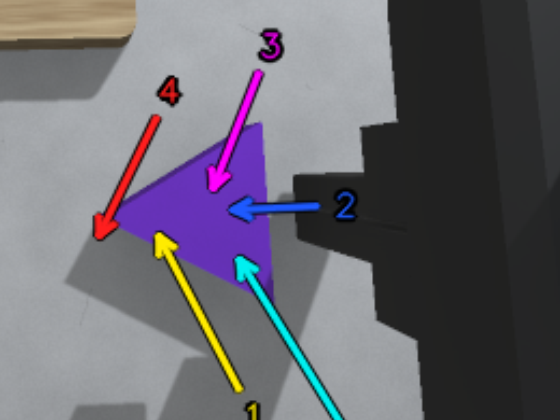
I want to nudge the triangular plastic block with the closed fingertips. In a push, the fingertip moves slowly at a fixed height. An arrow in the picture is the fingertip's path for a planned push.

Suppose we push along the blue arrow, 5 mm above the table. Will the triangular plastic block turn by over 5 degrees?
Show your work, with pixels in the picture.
The push goes from (316, 206) to (232, 209).
In the picture, it goes mostly left.
The center of mass is at (206, 212). Projected to the push's height, it's at (202, 211).
The push's line passes through the center of mass.
Pushing left, through the center of mass, slides it with almost no turn.
Answer: No
